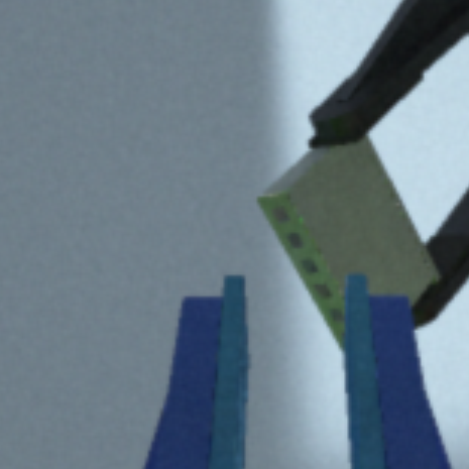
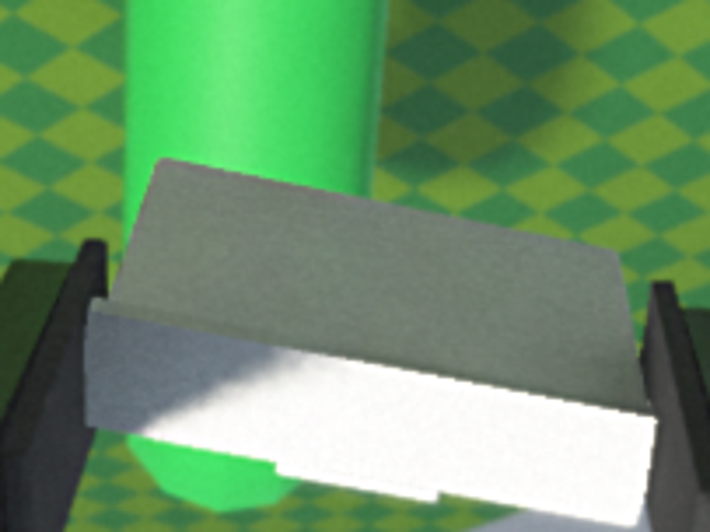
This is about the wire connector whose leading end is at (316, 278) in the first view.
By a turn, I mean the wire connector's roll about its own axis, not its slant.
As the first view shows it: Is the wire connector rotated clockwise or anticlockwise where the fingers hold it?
Anticlockwise

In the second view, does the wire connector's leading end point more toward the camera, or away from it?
Away

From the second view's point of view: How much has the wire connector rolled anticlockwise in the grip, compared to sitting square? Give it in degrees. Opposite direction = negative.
-8
